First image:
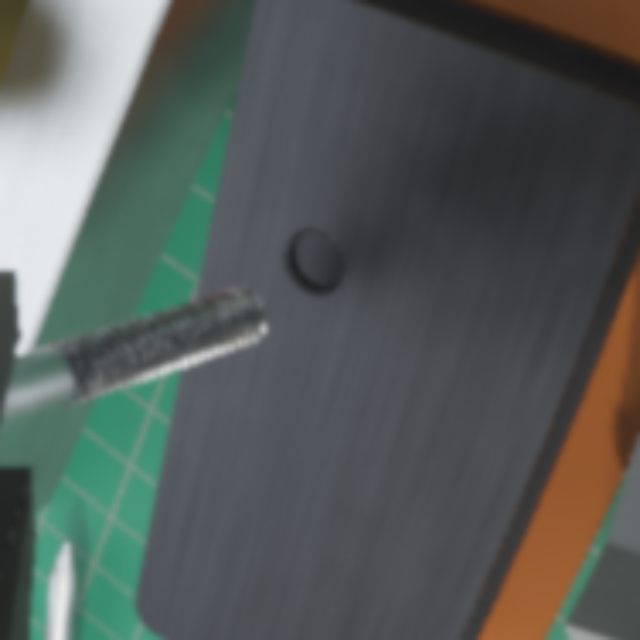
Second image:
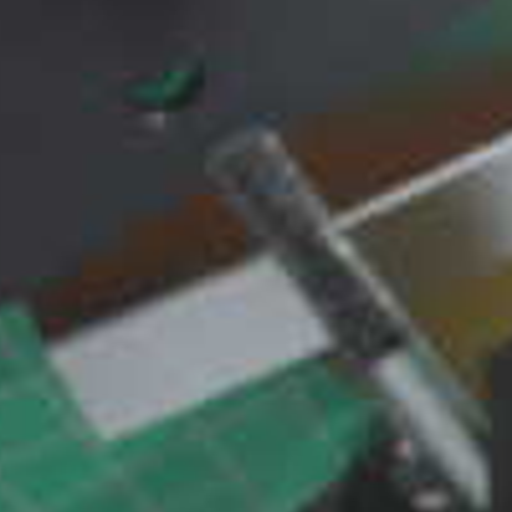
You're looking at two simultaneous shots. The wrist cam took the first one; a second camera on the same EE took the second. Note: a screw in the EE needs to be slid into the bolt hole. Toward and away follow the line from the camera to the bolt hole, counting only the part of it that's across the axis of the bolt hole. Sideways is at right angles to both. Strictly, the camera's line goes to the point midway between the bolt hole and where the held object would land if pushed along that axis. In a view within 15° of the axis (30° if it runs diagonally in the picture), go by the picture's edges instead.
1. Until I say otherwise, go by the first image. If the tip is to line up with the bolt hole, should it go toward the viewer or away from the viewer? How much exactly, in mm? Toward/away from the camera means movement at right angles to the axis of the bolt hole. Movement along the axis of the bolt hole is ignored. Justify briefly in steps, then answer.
The first image: tip at (248, 313), bolt hole at (313, 262)
The second image: tip at (239, 150), bolt hole at (163, 88)
Let g be the gap along the axis, d the offset away from the first image's camera, and s the offset downward in the first image
s ≈ 1.0 mm
In the first image it looks 8.3 mm out along the axis: 0.58 g + 0.82 d - 0.01 s = 8.3
In the second image it looks 3.4 mm across the axis (right is positive): 0.89 d + 0.45 s = 3.4
Solving: g = 9.6 mm, d = 3.3 mm
So: 3.3 mm toward
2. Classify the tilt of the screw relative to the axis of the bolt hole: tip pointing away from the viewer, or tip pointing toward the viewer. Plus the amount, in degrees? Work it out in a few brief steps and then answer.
Tip at (248, 313)
20 mm back along its center line: (83, 367)
If it were straight, that would be at (128, 387)
The difference has a component of 34.9 px away from the viewer
At about 7.49 px/mm, that's 34.9 / 7.49 = 4.7 mm
Its tail end leans asin(4.7 / 20) = 14° that way, so its tip points toward the viewer
So: 14° toward
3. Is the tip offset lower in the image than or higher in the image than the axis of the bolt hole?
lower
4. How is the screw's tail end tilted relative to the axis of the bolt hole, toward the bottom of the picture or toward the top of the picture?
up
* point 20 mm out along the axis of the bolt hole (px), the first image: (207, 326)
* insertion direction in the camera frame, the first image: [0.55, -0.27, 0.79]
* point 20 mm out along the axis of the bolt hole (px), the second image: (242, 249)
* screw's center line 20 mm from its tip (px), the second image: (374, 336)
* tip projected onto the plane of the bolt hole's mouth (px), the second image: (201, 76)
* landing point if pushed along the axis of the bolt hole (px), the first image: (297, 283)
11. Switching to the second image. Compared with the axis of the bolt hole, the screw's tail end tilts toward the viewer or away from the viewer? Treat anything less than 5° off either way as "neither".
away
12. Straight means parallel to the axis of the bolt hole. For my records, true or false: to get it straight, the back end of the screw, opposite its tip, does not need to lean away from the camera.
True
